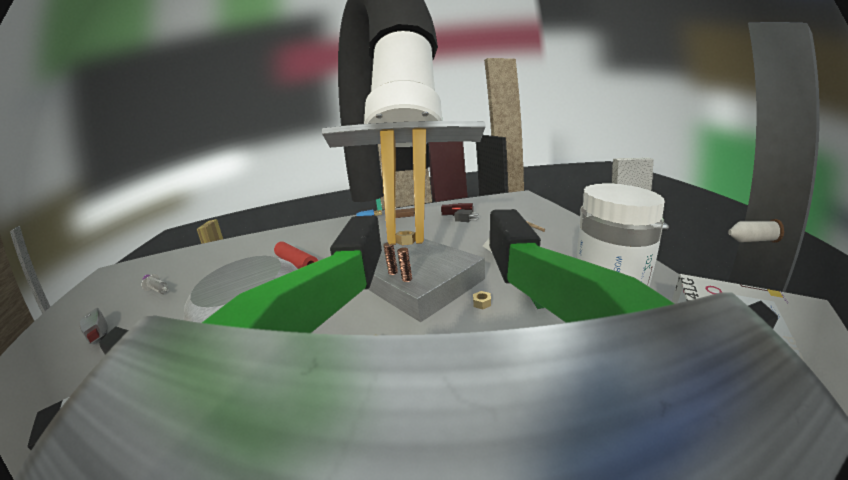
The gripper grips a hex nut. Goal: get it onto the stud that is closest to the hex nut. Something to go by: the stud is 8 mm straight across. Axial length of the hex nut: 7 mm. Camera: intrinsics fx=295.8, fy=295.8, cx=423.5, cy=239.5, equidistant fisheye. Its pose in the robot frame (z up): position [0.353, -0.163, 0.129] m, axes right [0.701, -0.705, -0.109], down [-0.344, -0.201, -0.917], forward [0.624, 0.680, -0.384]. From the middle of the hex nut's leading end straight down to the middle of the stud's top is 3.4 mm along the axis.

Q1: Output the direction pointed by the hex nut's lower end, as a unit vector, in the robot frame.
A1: [-0.12, -0.01, -0.99]

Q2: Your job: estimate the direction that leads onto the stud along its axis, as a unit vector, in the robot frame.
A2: [0.00, 0.00, -1.00]

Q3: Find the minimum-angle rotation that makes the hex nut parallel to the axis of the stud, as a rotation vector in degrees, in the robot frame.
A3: [0, -7, 0]

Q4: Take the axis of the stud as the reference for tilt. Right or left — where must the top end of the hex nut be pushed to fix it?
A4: It must be pushed to the left.

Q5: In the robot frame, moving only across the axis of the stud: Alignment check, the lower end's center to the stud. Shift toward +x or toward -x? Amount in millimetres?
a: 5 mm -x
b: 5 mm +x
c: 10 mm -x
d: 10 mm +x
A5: a

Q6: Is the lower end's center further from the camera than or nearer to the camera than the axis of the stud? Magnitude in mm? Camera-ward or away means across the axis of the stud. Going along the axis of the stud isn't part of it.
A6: 4 mm further

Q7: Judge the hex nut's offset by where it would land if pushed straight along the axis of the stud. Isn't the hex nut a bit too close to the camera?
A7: No
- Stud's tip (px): [402, 249]
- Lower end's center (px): [405, 242]
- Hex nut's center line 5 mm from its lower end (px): [405, 235]
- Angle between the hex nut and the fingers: 29 degrees
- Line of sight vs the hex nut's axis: 72 degrees
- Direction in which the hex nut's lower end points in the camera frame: [0.03, 0.95, 0.30]
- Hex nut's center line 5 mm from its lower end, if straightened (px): [404, 235]
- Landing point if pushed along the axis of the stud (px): [406, 246]
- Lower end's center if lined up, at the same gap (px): [401, 245]
